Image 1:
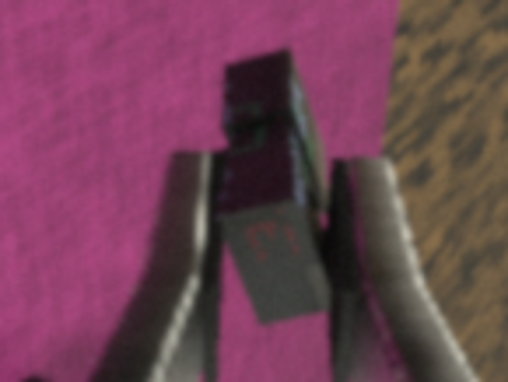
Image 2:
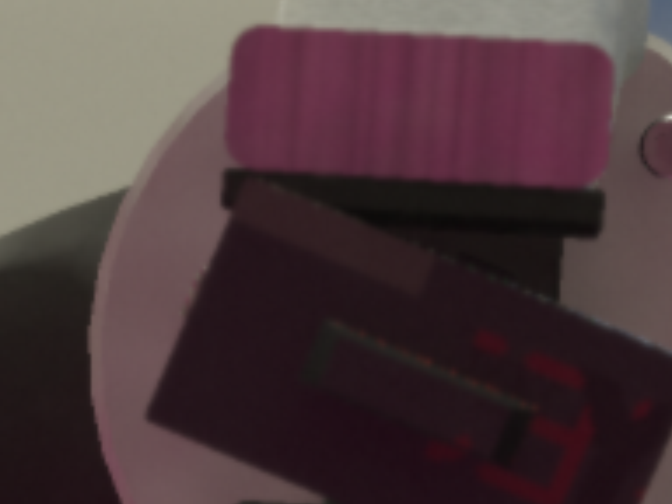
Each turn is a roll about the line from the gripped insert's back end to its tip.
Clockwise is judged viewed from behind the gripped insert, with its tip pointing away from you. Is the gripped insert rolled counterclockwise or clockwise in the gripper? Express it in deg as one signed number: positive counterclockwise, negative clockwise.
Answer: 19

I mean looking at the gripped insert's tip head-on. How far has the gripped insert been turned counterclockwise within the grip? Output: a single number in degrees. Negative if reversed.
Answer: -19

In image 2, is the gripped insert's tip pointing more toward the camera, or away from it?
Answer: toward

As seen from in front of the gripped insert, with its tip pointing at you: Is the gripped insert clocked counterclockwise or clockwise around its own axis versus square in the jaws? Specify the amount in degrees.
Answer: clockwise, 19 degrees
